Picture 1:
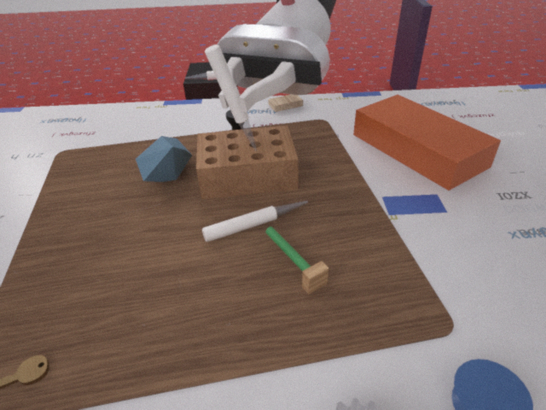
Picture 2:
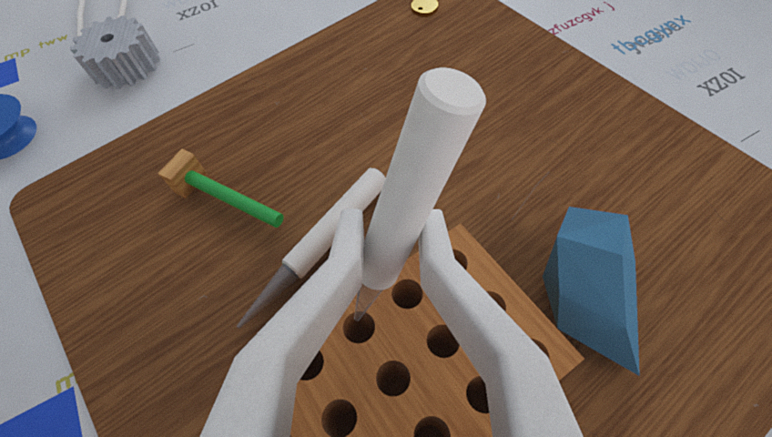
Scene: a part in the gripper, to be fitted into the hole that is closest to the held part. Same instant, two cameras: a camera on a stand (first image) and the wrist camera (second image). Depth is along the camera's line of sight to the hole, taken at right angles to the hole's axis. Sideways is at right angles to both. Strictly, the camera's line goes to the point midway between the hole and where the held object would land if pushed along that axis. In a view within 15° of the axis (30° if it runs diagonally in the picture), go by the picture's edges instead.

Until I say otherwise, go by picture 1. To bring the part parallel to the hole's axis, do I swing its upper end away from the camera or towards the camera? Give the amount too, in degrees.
Towards, 3°
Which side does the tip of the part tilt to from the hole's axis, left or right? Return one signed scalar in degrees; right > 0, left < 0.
+17
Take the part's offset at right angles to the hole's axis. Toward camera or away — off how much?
1.0 mm toward the camera.
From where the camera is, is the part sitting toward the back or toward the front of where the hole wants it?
front
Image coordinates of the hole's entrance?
[257, 156]
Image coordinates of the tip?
[256, 150]
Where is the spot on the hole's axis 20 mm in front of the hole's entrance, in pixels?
[256, 139]
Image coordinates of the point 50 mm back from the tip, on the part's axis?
[237, 106]
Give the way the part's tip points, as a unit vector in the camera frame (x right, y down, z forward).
[0.33, 0.75, 0.58]
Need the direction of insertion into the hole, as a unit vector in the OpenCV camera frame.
[0.03, 0.77, 0.63]
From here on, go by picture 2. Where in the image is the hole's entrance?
[358, 327]
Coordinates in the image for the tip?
[356, 318]
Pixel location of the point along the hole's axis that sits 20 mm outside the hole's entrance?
[352, 310]
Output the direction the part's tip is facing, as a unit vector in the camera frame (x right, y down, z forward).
[-0.23, 0.59, 0.77]
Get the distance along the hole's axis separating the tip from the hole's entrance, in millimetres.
7.2 mm
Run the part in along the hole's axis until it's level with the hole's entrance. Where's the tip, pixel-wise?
[358, 324]
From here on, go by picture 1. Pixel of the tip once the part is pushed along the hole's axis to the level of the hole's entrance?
[256, 157]
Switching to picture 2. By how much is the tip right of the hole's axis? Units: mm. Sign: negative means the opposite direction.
+0.4
